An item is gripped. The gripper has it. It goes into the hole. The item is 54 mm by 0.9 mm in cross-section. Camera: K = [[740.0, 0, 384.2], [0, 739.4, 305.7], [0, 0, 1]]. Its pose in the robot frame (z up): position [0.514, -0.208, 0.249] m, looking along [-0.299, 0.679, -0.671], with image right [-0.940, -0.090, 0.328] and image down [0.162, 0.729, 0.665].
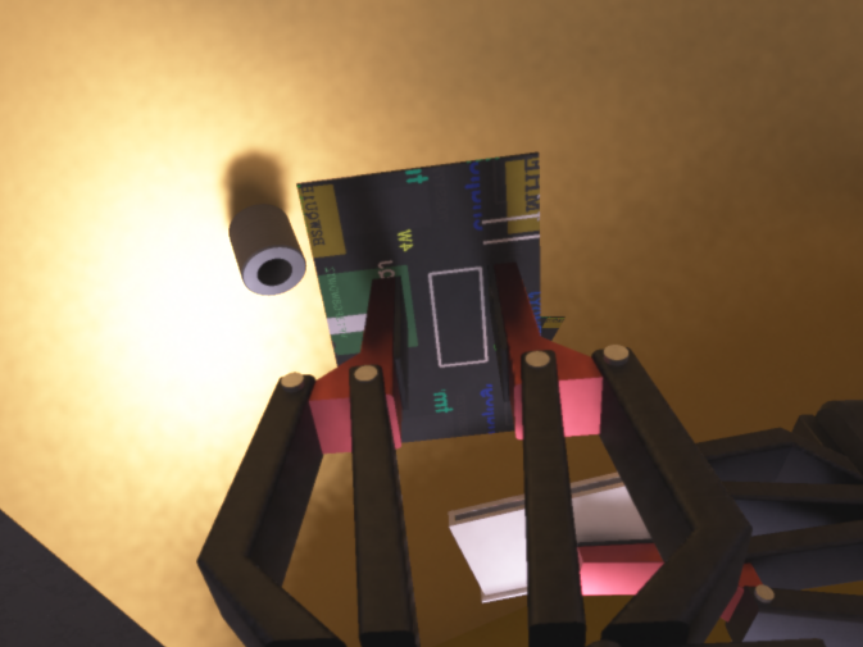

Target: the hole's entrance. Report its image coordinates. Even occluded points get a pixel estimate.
(545, 496)
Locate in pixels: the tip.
(447, 437)
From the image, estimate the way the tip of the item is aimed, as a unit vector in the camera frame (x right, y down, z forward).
[0.13, 0.80, 0.59]
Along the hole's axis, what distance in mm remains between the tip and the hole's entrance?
21.7 mm
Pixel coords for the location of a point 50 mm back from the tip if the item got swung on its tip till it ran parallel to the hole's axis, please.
(383, 304)
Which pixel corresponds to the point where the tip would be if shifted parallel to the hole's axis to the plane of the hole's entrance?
(470, 485)
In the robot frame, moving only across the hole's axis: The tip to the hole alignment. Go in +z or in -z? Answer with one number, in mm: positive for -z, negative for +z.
-15.6
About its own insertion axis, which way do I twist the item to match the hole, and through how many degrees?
Clockwise, through 2 degrees.
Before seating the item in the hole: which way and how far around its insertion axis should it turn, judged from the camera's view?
clockwise 2°
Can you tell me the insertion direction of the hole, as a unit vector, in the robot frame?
[-0.38, 0.88, 0.28]
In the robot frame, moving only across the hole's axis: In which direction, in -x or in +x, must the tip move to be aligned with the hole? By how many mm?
-x, 14.5 mm
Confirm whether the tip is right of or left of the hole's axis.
left
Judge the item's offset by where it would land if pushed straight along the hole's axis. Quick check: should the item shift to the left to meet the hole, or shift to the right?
It should shift to the right.
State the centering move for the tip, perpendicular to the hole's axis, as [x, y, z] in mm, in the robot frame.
[-14.5, -11.3, 15.6]
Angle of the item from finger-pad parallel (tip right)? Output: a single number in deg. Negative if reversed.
0
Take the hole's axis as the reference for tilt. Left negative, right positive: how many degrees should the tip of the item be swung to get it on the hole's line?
14°
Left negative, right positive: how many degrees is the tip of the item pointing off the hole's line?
-14°
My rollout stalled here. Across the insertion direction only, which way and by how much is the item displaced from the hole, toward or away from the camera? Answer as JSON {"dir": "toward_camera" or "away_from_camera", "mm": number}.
{"dir": "away_from_camera", "mm": 15.1}
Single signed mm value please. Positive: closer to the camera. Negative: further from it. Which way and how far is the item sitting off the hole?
-15.1
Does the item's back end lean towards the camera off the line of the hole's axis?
yes
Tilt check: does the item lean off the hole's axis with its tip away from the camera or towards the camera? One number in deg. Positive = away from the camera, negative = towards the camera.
5
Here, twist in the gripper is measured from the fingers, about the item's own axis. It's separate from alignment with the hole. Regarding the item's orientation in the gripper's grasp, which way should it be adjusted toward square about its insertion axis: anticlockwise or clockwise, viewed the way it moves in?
Clockwise
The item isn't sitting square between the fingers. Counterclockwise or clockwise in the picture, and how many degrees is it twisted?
Counterclockwise, 2°
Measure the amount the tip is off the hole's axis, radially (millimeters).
24.1 mm
